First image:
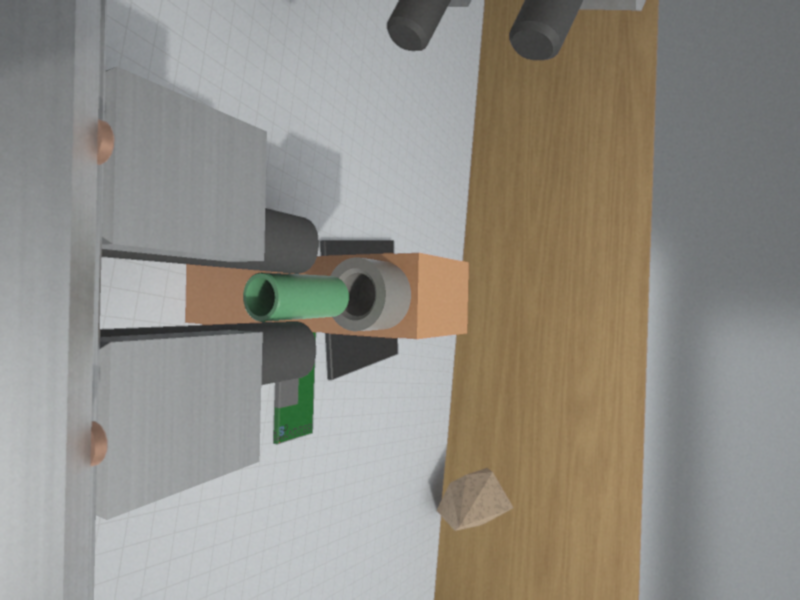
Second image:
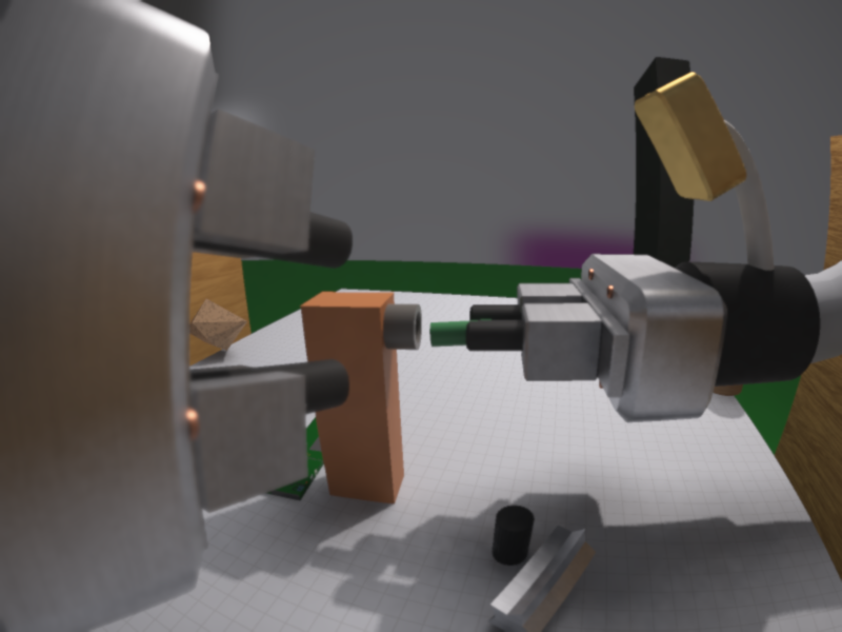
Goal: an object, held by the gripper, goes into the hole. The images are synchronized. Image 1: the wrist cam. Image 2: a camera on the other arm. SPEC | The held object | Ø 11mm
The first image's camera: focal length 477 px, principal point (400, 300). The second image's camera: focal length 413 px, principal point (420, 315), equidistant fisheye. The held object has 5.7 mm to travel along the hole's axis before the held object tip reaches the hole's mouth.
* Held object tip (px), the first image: (331, 296)
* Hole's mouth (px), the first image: (354, 294)
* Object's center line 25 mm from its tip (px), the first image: (266, 297)
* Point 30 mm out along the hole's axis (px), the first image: (274, 291)
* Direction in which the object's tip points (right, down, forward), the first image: [0.45, -0.01, 0.89]
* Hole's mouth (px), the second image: (418, 327)
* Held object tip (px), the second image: (431, 334)
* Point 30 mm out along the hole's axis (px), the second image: (486, 329)
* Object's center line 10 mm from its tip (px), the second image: (453, 333)
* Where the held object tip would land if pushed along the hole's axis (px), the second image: (418, 334)
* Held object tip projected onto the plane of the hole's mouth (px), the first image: (344, 296)

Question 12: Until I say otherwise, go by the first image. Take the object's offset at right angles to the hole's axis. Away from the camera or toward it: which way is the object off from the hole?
away

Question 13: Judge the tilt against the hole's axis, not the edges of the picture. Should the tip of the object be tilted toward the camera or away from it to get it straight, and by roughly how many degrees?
Toward the camera, 4.0°
